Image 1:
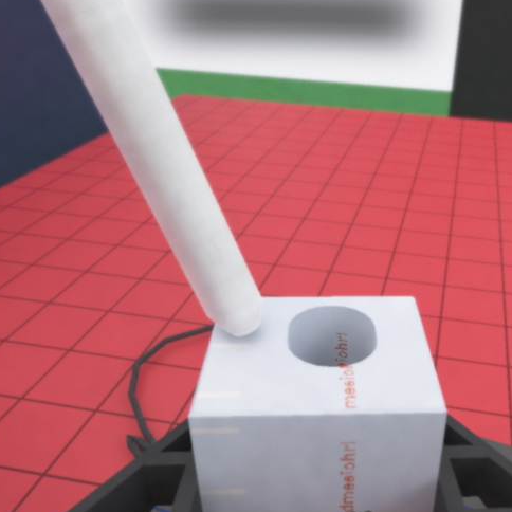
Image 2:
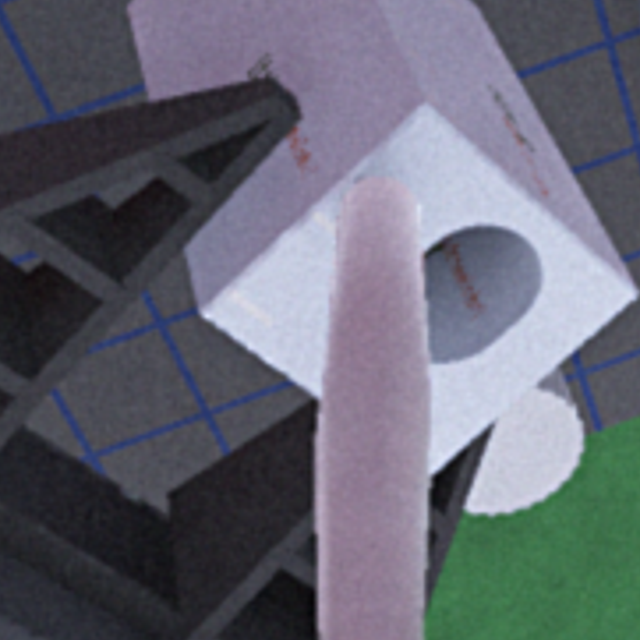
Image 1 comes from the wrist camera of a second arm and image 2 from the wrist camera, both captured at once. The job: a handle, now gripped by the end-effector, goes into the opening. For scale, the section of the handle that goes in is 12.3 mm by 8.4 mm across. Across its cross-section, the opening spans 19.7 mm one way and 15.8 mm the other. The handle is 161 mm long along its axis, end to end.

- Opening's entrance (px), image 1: (332, 333)
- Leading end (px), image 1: (243, 326)
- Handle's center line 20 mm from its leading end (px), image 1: (193, 224)
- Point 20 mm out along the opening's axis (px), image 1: (333, 229)
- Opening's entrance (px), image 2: (462, 295)
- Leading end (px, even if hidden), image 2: (376, 222)
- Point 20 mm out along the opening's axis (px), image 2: (508, 399)
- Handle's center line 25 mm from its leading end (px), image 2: (375, 291)
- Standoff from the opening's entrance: 1.3 mm
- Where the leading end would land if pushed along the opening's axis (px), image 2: (374, 216)
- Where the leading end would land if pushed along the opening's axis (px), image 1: (243, 332)
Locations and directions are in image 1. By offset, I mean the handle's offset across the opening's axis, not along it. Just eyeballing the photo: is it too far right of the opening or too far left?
It's too far left.
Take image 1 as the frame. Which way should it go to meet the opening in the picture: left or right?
Right
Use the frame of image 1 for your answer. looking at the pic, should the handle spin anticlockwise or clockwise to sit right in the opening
clockwise
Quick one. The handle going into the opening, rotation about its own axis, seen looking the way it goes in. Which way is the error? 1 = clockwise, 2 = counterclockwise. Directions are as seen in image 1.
2
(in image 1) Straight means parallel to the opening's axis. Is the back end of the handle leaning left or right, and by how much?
Left, 20°
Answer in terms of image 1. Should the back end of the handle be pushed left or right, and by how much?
Right, 20°
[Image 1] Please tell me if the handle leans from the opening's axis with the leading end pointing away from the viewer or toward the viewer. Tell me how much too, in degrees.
4° toward
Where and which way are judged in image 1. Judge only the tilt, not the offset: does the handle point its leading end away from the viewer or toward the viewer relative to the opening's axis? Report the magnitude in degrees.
4° toward
